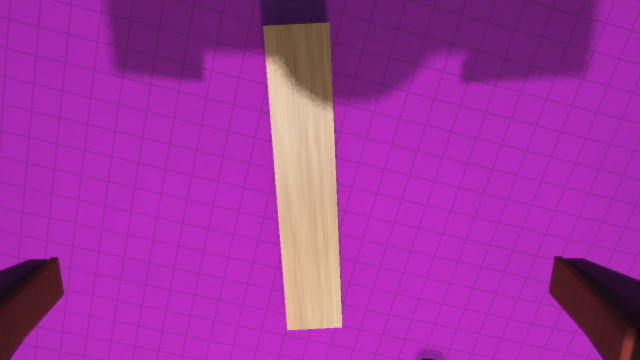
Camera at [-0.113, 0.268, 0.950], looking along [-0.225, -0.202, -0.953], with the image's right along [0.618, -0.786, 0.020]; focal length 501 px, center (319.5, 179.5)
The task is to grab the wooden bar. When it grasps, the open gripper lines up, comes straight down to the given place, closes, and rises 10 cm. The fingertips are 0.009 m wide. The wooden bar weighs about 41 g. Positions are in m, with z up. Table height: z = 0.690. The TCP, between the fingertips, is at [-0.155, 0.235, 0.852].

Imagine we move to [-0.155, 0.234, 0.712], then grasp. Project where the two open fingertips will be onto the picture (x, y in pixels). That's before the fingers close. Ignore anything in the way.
[199, 137] and [419, 138]

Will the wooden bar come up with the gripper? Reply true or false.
false
